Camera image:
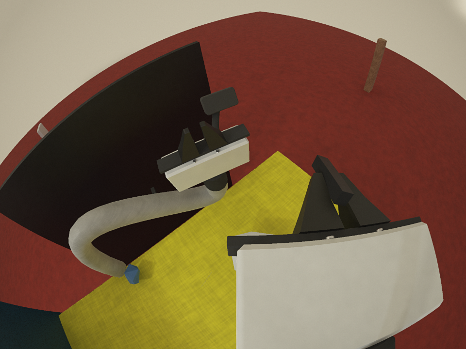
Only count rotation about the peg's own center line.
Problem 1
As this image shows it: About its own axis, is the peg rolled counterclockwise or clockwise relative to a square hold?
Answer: clockwise

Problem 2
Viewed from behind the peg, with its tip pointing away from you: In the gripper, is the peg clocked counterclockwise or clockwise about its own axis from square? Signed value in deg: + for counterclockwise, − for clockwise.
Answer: -16
